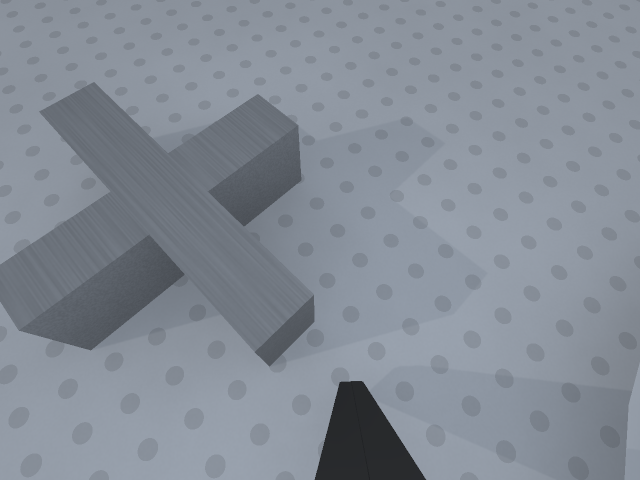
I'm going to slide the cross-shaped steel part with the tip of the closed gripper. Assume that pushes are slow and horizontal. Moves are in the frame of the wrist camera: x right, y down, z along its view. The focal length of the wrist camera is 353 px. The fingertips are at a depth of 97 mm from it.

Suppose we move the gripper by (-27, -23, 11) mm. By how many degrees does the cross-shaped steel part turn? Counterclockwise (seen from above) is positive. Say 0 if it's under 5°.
0

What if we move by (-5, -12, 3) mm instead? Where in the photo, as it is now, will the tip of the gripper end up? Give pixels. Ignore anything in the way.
(333, 343)
